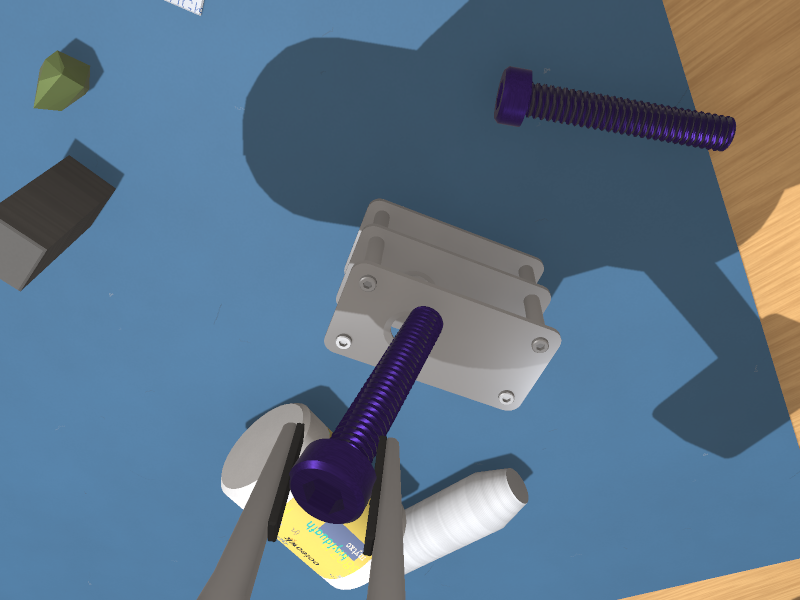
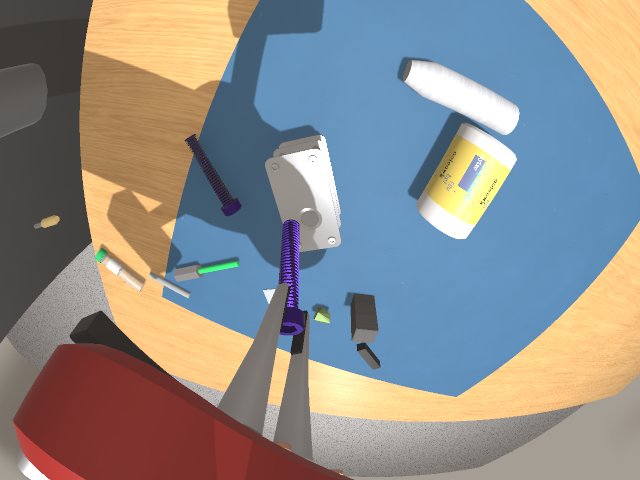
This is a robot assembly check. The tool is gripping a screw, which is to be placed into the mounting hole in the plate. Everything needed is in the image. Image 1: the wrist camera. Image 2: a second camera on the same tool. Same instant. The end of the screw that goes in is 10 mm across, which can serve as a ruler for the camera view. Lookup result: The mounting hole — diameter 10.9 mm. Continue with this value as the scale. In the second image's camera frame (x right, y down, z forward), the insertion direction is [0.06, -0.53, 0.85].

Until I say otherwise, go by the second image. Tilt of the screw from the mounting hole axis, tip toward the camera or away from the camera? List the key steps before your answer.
If it were straight, the screw would be seen about 30° from end-on
It's seen about 43° from end-on
Its tail end leans 43 - 30 = 13° away from the camera, so its tip points toward the camera
Answer: Toward
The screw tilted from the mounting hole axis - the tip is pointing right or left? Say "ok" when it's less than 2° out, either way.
Left
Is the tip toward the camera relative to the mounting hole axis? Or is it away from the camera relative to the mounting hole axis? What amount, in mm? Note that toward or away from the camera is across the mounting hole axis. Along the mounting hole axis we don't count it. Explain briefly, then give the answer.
The second image: tip at [291, 225], mounting hole at [309, 219]
The first image: tip at [426, 321], mounting hole at [409, 332]
Let g be the gap along the axis, d the offset away from the second image's camera, and s the offset to the right in the second image
s ≈ -9.7 mm
In the second image it looks 5.4 mm out along the axis: 0.47 g + 0.88 d + 0.05 s = 5.4
In the first image it looks -3.6 mm out along the axis: 0.59 g - 0.55 d + 0.59 s = -3.6
Solving: g = 6.6 mm, d = 3.2 mm
Answer: 3.2 mm away
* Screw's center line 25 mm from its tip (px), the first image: [395, 373]
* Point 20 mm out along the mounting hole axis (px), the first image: [404, 378]
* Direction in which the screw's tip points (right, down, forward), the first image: [0.32, -0.47, 0.82]
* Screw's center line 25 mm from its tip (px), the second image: [289, 258]
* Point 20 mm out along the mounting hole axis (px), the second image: [306, 236]
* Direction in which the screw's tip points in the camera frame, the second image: [-0.04, -0.72, 0.69]
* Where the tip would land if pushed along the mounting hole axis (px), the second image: [292, 219]
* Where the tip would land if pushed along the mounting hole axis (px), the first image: [427, 307]
